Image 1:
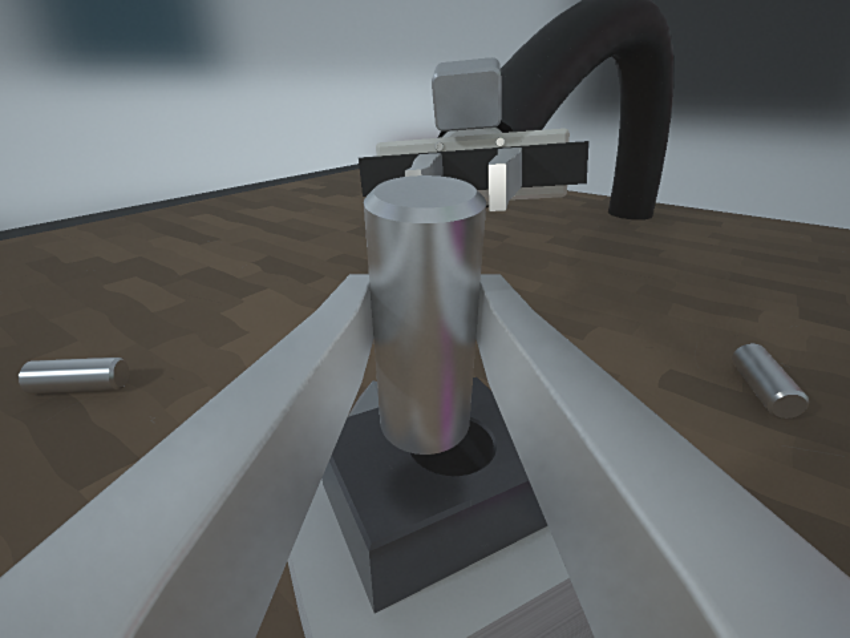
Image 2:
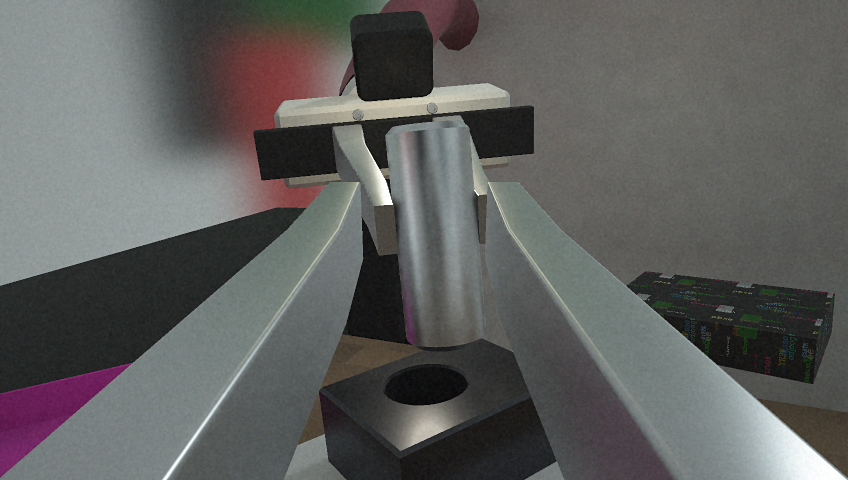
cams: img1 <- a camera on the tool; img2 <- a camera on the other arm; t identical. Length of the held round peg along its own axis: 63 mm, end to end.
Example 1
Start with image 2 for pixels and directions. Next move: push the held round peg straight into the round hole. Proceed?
No. Tilt the held round peg's tail end 5 degrees towards the camera, pivoting on its lower end. Move the held round peg 7.2 mm left and 5.2 mm towards the camera. Then slide it straight in.
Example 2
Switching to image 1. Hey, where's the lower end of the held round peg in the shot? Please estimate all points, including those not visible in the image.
(424, 424)
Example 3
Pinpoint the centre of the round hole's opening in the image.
(452, 442)
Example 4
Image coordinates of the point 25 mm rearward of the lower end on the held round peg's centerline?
(424, 348)
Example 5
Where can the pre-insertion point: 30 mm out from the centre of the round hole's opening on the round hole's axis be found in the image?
(455, 352)
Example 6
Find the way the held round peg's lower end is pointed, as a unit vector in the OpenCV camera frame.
[0.00, 0.84, 0.55]
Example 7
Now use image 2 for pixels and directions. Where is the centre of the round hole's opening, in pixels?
(425, 383)
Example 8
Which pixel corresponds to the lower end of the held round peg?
(446, 340)
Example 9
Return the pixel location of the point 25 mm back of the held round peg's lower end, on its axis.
(439, 256)
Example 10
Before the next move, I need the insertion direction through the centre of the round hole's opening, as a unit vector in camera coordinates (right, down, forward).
[0.09, 0.97, 0.23]
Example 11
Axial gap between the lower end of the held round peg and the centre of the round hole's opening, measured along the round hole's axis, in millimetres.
10.4 mm
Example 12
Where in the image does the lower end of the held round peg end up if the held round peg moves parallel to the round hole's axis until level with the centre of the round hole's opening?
(449, 372)
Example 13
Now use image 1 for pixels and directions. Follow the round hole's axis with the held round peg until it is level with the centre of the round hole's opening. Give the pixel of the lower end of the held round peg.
(424, 453)
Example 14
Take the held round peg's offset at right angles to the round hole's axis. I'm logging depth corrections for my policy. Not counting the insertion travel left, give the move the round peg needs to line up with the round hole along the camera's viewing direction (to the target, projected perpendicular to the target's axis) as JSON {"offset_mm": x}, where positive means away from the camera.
{"offset_mm": 4.7}
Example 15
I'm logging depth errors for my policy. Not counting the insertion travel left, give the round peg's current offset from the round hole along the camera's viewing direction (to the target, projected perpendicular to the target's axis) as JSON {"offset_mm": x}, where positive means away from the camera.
{"offset_mm": -4.7}
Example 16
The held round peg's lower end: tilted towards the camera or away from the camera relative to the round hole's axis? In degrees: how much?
5 degrees away
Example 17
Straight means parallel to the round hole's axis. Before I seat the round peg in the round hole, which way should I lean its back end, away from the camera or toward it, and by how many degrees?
Away from the camera, by 5 degrees.
